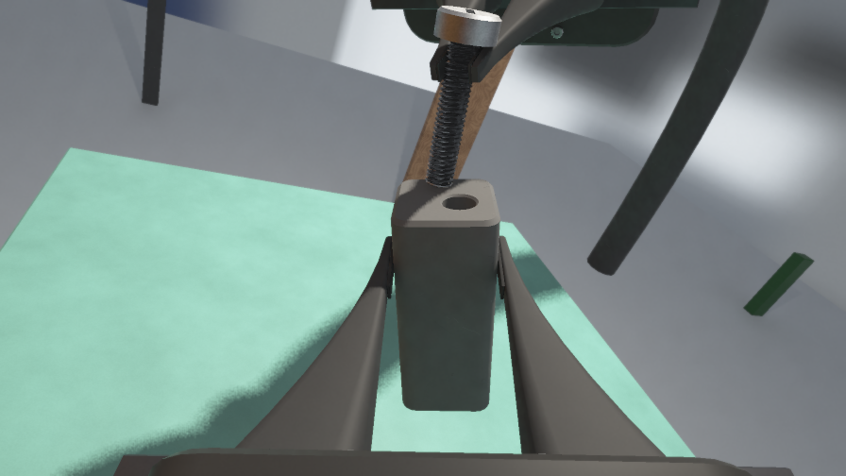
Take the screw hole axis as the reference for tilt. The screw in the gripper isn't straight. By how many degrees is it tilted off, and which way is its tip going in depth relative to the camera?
2°, tip away from the camera
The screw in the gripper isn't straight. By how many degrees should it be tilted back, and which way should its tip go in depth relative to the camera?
2°, tip toward the camera
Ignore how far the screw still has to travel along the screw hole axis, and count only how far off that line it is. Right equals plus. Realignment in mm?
6.9 mm
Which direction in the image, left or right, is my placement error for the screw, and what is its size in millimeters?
Left, 6.9 mm
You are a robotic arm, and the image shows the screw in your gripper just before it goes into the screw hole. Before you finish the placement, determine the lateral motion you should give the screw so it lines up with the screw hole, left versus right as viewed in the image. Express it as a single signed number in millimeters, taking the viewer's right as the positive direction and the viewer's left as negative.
+6.9 mm
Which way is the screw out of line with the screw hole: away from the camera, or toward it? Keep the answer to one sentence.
It is out of line away from the camera.
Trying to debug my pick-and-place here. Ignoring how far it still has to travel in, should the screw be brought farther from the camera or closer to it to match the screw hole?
Closer
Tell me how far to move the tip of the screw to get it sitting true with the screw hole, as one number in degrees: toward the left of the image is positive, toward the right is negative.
-10°
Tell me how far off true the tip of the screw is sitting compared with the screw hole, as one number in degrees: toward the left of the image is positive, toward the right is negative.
10°
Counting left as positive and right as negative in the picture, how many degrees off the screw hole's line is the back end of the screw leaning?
-10°
